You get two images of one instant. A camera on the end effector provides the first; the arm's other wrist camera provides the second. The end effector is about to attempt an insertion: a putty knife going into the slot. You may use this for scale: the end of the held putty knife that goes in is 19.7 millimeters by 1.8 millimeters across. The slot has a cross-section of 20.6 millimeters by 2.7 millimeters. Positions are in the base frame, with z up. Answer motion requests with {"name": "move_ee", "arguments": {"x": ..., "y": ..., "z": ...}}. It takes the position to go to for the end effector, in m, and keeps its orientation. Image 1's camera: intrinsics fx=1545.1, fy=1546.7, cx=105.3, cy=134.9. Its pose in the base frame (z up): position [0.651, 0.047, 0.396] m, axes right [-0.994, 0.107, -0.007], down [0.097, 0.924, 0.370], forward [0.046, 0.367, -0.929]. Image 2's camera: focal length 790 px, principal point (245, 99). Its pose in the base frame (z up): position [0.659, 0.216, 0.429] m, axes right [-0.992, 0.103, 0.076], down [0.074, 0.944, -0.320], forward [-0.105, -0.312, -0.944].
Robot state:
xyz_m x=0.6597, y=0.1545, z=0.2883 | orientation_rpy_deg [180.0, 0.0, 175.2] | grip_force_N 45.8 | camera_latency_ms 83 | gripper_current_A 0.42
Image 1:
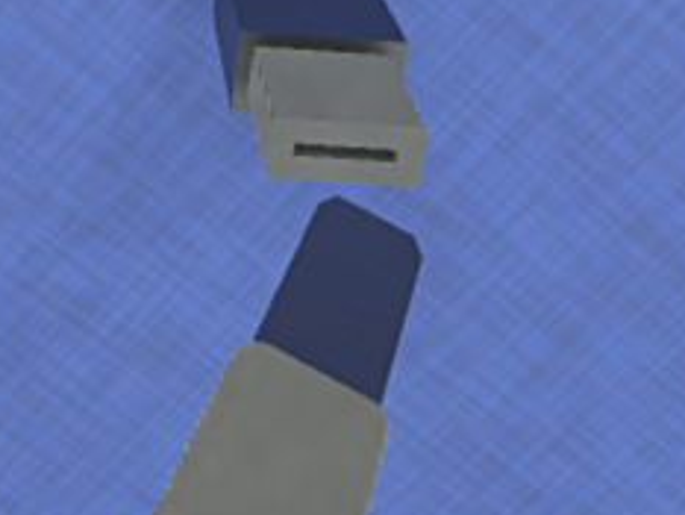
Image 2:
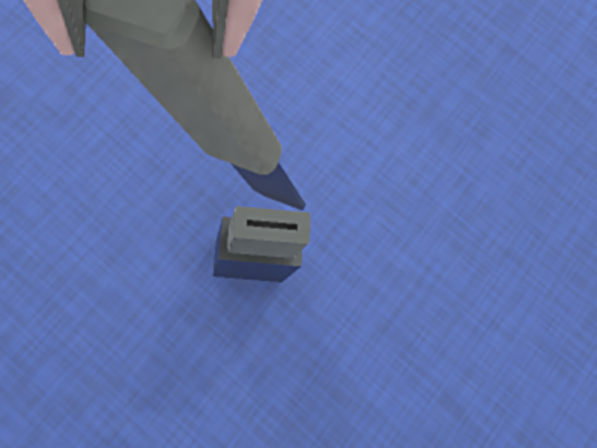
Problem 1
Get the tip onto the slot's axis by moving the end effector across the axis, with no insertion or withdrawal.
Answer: {"name": "move_ee", "arguments": {"x": 0.6600, "y": 0.1567, "z": 0.2883}}

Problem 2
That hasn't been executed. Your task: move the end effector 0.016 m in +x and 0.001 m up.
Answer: {"name": "move_ee", "arguments": {"x": 0.6757, "y": 0.1545, "z": 0.2893}}
